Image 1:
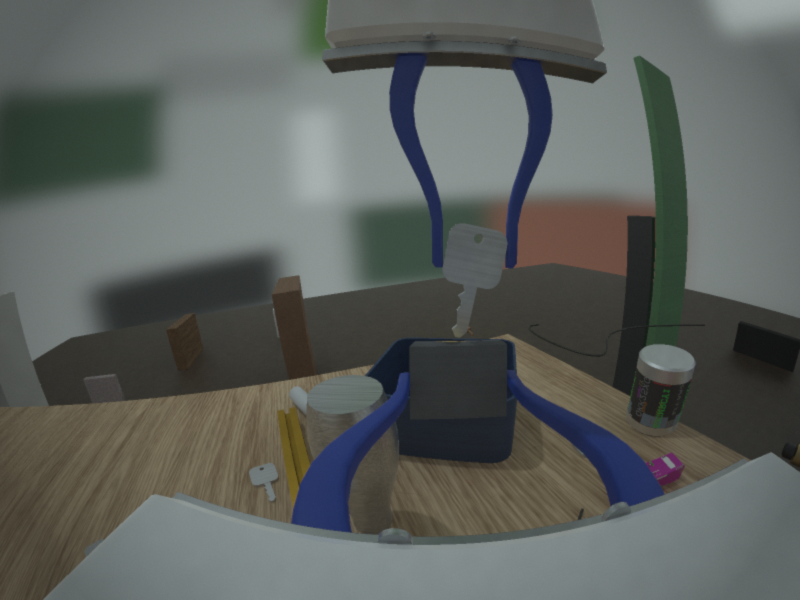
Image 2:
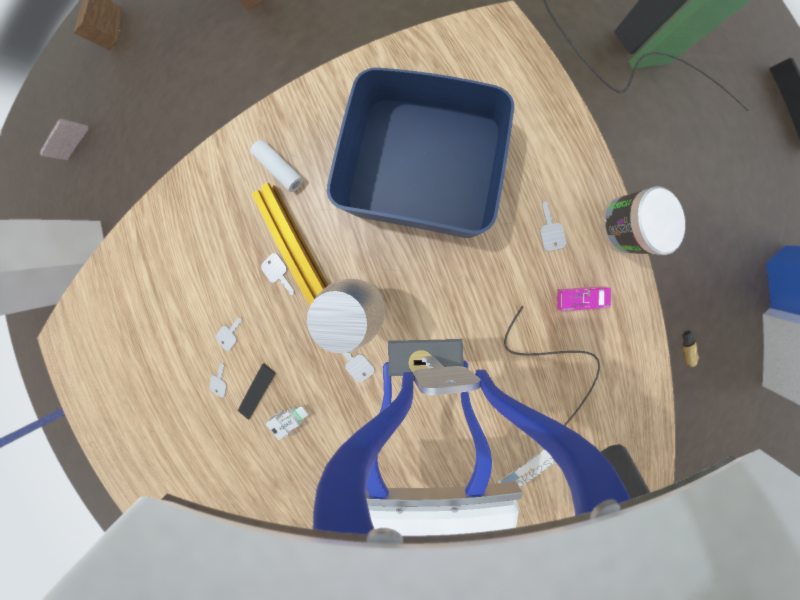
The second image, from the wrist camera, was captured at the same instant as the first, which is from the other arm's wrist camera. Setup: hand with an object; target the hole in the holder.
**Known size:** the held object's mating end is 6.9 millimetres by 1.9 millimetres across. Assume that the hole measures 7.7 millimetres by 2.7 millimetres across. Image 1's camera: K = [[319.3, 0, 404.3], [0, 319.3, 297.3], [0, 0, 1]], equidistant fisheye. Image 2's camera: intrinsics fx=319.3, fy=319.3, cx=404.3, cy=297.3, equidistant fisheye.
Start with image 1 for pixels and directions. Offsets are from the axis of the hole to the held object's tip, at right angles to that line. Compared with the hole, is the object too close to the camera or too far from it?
Too far
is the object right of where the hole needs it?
yes
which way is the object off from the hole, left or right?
right
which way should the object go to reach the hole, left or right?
left
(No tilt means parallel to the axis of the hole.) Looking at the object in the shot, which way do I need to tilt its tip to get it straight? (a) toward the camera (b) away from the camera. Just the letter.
a
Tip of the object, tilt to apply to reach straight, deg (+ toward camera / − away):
17°
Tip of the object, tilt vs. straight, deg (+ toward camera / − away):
-17°
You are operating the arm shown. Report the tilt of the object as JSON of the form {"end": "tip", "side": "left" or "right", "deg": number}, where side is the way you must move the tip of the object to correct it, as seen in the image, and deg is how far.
{"end": "tip", "side": "right", "deg": 13}
